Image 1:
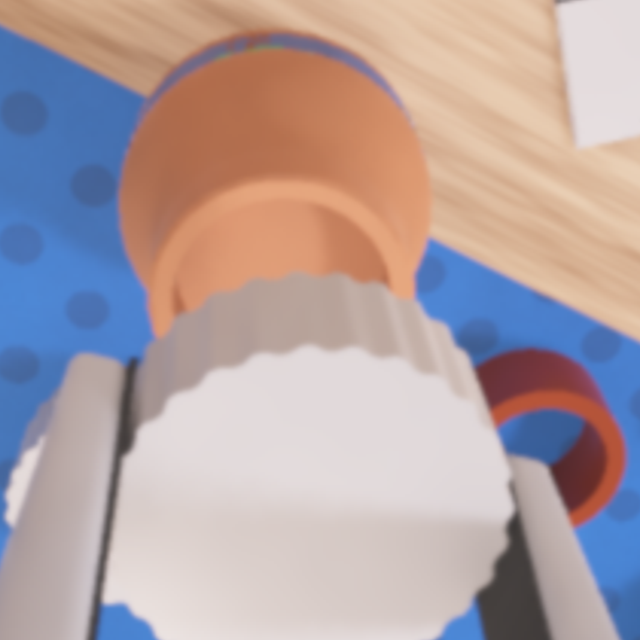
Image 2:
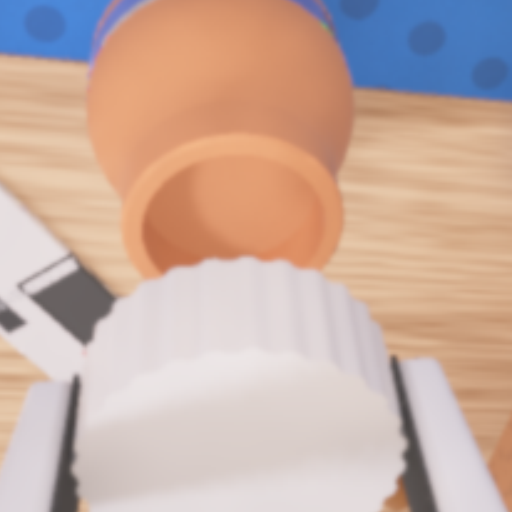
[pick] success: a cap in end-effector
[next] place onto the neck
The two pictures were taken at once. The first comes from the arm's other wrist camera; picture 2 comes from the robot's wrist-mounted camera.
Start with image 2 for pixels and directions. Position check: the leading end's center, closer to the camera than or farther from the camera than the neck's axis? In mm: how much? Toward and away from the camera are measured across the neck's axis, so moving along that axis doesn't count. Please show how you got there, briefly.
Image 2: leading end at (237, 373), neck at (234, 230)
Image 1: leading end at (302, 435), neck at (282, 300)
Let g be the gap along the axis, d the offset away from image 2's camera, and s the offset to the right in image 2
s ≈ -1.7 mm
In image 2 it looks 19.6 mm out along the axis: 0.63 g + 0.77 d + 0.01 s = 19.6
In image 1 it looks 15.4 mm out along the axis: 0.44 g - 0.85 d - 0.29 s = 15.4
Solving: g = 32.2 mm, d = -0.9 mm
So: Closer, 0.9 mm

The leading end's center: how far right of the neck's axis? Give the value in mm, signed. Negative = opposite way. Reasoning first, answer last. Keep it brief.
Leading end at (237, 373), neck at (234, 230)
Gap along the axis ≈ 32.0 mm
Pushed straight on, it lands at (223, 227)
Its miss has a component of 10.3 px left
Scale that way ≈ 6.12 px/mm
Offset = 10.3 / 6.12 = 1.7 mm
So: -1.7

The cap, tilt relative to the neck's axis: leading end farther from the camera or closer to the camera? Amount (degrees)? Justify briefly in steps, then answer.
If it were straight, the cap would be seen about 47° from end-on
It's seen about 47° from end-on
Its tail end leans 47 - 47 = 0°
So: 0°

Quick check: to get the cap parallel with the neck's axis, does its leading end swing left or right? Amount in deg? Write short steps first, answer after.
Leading end at (237, 373)
10 mm back along its center line: (240, 430)
If it were straight, that would be at (242, 430)
The difference has a component of 2.6 px left
At about 7.71 px/mm, that's 2.6 / 7.71 = 0.3 mm
Its tail end leans asin(0.3 / 10) = 2° that way, so its leading end points right
So: Left, 2°
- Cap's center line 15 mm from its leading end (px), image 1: (311, 518)
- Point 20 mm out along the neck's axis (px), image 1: (286, 372)
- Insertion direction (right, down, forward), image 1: [-0.10, -0.36, 0.93]
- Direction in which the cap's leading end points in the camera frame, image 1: [-0.13, -0.39, 0.91]
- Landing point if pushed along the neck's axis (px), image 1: (292, 308)

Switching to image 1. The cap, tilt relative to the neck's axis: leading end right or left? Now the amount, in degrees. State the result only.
Left, 1°
